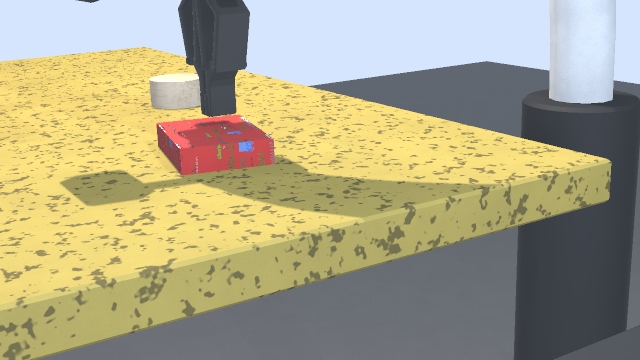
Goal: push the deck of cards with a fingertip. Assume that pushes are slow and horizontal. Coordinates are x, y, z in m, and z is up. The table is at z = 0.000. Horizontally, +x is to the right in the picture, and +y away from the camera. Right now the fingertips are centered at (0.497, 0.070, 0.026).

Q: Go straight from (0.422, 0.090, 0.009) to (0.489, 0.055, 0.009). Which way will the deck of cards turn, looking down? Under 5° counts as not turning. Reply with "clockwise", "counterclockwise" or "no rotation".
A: clockwise
